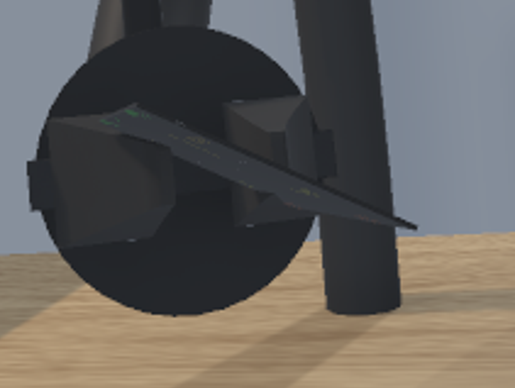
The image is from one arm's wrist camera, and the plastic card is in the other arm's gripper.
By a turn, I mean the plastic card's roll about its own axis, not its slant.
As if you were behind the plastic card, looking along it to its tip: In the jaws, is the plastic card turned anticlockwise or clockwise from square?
Anticlockwise
